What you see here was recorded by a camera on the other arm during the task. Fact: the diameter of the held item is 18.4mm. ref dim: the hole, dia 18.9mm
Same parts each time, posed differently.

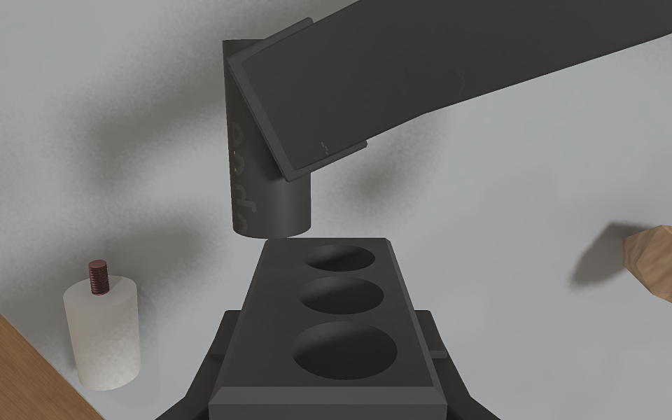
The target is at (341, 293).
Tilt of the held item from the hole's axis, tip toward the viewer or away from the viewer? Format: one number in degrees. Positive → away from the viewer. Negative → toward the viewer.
0
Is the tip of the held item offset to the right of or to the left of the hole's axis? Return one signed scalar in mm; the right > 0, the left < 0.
-15.4
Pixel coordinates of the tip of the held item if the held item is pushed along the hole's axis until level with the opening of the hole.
(273, 270)
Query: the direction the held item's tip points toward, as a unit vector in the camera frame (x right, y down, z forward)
[0.00, 0.96, 0.29]

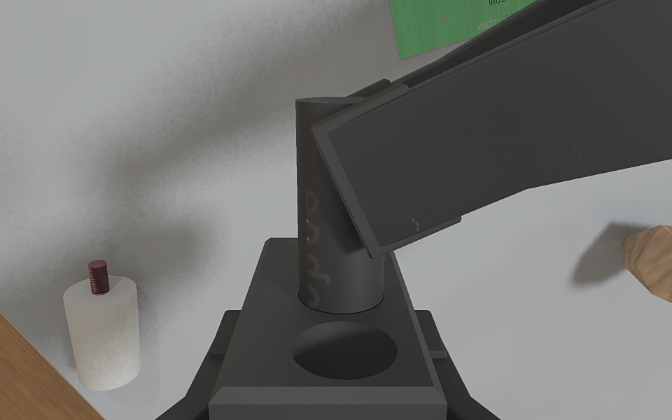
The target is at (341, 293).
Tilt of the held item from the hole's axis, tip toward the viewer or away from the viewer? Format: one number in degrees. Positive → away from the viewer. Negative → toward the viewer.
0
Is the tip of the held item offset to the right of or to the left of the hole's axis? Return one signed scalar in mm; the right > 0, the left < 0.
0.0
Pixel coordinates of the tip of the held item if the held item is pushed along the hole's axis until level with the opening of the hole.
(341, 293)
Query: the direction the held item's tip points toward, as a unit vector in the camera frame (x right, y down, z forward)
[0.00, 0.96, 0.29]

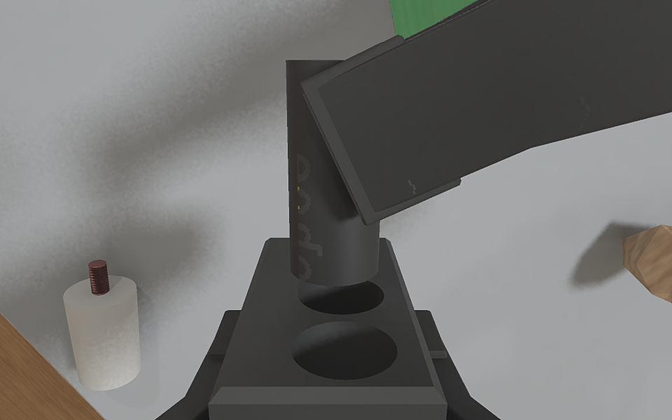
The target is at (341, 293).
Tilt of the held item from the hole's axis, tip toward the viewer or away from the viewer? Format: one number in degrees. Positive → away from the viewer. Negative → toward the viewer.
1
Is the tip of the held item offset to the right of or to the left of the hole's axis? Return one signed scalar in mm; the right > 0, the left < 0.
-1.5
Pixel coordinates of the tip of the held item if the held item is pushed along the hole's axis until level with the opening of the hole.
(334, 299)
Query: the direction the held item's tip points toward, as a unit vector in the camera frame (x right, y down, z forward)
[0.00, 0.95, 0.30]

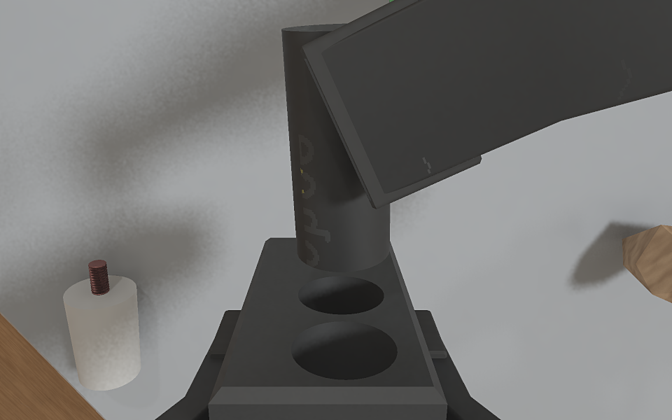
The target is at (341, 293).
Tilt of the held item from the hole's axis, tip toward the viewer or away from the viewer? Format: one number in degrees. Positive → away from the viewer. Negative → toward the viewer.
7
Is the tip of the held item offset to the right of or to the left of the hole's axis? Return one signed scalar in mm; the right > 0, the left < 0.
0.4
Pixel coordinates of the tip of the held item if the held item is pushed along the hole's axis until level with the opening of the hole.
(342, 307)
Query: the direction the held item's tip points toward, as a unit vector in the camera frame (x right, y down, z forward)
[0.04, 0.91, 0.40]

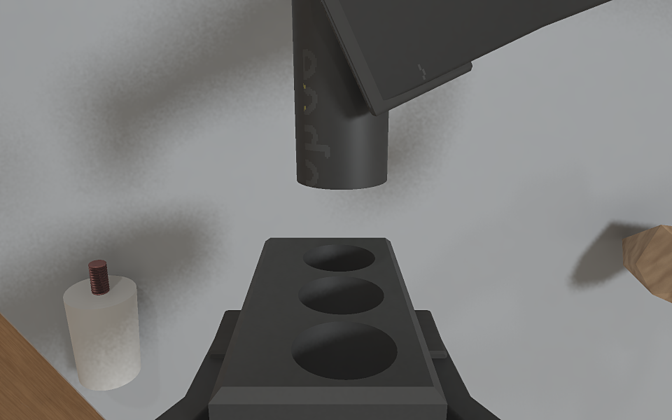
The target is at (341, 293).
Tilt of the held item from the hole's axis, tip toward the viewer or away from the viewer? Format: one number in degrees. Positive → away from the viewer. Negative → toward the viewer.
0
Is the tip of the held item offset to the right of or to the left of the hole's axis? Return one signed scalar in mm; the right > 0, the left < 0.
0.0
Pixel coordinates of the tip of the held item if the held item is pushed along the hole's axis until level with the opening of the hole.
(340, 293)
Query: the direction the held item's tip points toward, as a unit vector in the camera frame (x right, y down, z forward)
[0.01, 0.96, 0.29]

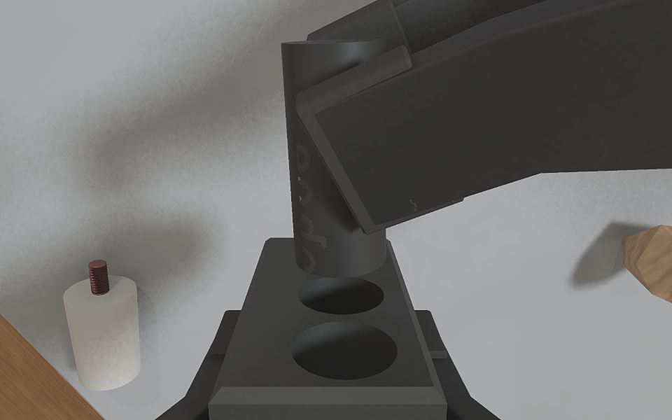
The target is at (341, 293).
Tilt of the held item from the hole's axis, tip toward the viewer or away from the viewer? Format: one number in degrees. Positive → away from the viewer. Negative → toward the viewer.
4
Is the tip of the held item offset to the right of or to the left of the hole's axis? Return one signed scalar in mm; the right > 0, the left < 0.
-0.2
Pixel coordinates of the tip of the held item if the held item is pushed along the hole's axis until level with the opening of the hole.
(340, 304)
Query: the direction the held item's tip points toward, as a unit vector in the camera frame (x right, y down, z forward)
[0.04, 0.93, 0.36]
